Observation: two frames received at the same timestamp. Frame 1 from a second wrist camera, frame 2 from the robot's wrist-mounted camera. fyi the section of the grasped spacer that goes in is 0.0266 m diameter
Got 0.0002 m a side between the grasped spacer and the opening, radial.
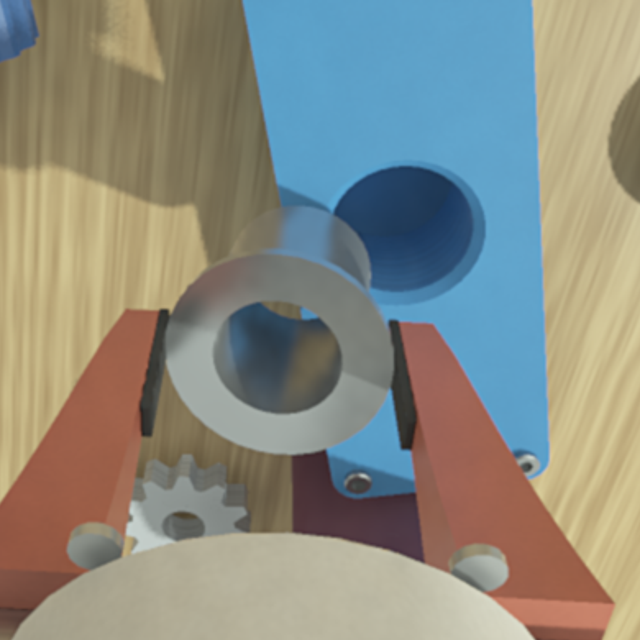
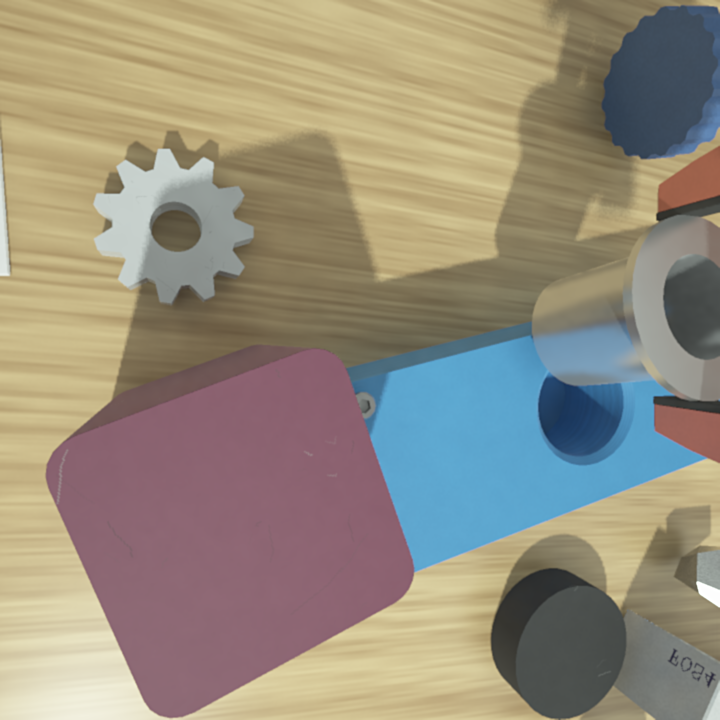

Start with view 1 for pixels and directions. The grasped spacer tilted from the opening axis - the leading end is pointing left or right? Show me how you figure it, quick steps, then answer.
Leading end at (299, 271)
30 mm back along its center line: (278, 353)
If it were straight, that would be at (302, 367)
The difference has a component of 21.7 px left
At about 6.32 px/mm, that's 21.7 / 6.32 = 3.4 mm
Its rear end leans asin(3.4 / 30) = 7° that way, so its leading end points right
Answer: Right
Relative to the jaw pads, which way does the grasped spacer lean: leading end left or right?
Right
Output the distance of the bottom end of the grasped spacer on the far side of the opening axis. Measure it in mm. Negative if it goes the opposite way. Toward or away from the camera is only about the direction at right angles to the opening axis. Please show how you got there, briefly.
View 1: leading end at (299, 271), opening at (401, 236)
View 2: leading end at (575, 331), opening at (587, 405)
Let g be the gap along the axis, d the offset away from view 1's camera, and s the offset to the right in view 1
s ≈ -19.8 mm
In view 1 it looks 1.8 mm out along the axis: 0.49 g + 0.87 d + 0.11 s = 1.8
In view 2 it looks -5.2 mm out along the axis: 0.67 g - 0.69 d + 0.28 s = -5.2
Solving: g = 3.3 mm, d = 2.7 mm
Answer: 2.7
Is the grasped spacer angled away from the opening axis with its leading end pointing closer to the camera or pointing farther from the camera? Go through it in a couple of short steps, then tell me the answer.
Leading end at (299, 271)
30 mm back along its center line: (278, 353)
If it were straight, that would be at (302, 367)
The difference has a component of 16.2 px closer to the camera
At about 5.2 px/mm, that's 16.2 / 5.2 = 3.1 mm
Its rear end leans asin(3.1 / 30) = 6° that way, so its leading end points farther from the camera
Answer: Farther
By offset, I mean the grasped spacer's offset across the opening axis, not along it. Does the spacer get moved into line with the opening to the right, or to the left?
right
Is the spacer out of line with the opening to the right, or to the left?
left
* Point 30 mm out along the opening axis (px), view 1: (425, 326)
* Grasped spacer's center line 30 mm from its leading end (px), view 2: (692, 308)
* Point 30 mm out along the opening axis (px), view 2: (693, 422)
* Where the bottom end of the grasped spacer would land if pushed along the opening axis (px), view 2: (566, 331)
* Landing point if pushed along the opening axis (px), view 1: (298, 262)
